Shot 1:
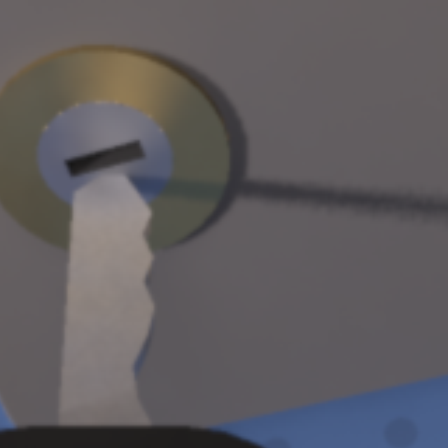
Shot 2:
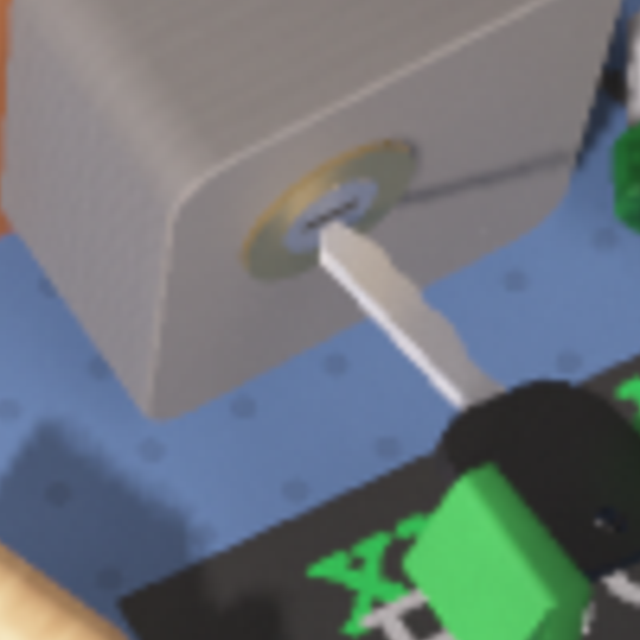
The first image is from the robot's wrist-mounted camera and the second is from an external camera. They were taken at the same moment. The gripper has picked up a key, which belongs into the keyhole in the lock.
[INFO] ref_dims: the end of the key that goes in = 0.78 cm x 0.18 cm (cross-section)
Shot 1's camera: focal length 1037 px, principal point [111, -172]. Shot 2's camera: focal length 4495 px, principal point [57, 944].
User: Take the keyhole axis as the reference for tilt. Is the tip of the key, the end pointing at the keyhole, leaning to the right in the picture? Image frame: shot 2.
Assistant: No

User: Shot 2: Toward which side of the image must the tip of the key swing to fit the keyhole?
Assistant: Right

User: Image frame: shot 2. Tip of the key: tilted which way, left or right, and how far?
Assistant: 6.7° to the left

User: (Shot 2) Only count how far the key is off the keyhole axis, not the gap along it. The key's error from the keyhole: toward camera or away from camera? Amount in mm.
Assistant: Away from camera, 2.6 mm.

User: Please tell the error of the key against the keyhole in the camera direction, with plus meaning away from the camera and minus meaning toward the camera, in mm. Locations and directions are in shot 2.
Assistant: +2.6 mm

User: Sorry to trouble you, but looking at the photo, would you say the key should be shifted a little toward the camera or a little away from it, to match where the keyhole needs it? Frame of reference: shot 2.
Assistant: toward

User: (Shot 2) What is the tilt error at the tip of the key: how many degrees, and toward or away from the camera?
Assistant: 2.0° away from the camera

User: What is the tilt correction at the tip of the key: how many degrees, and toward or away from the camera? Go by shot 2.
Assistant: 2.0° toward the camera

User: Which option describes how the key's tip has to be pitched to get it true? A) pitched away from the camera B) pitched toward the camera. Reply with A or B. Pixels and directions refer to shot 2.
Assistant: B

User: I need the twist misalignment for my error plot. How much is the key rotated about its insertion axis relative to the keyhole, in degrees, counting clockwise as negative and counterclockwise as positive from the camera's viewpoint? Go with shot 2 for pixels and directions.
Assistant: -20.8°

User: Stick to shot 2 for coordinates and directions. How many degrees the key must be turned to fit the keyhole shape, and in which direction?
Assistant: 20.8° counterclockwise

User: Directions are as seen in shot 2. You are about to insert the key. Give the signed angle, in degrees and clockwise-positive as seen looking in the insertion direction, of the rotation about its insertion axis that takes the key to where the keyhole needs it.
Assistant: -20.8°

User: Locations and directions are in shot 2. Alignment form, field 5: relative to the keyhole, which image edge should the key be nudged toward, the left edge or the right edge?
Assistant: Right edge

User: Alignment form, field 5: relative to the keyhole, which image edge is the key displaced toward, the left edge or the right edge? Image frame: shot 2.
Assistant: Left edge

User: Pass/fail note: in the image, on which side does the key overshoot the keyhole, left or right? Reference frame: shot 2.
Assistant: Left
